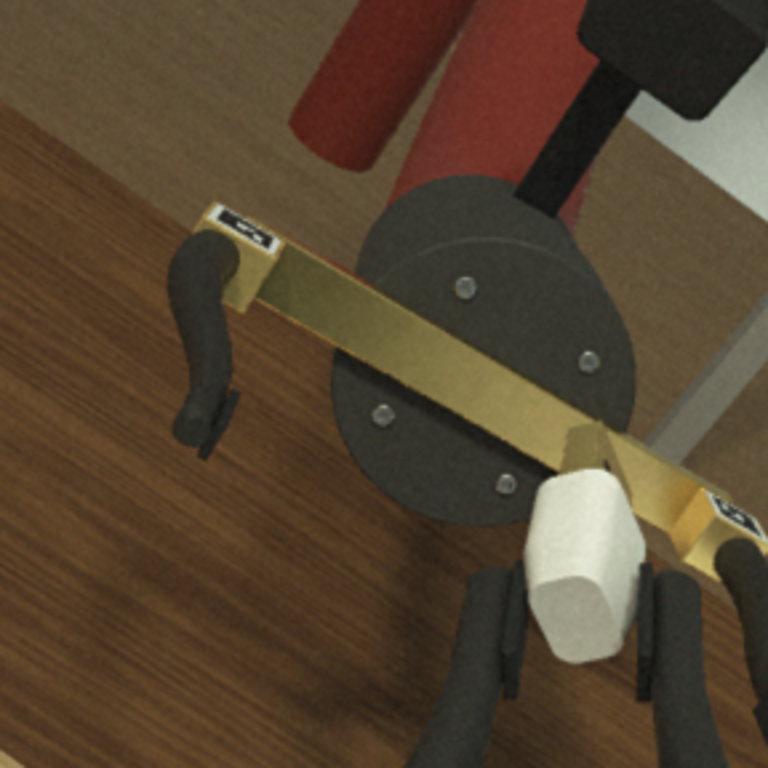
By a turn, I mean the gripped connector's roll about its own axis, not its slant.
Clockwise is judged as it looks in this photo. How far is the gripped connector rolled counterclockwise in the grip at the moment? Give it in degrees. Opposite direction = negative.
20
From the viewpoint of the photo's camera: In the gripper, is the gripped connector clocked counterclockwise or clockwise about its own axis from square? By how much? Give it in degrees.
counterclockwise, 20°
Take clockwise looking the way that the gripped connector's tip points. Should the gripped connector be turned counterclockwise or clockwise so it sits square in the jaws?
clockwise
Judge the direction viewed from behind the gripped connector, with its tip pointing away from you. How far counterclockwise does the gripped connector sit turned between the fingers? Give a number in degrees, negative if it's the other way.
20
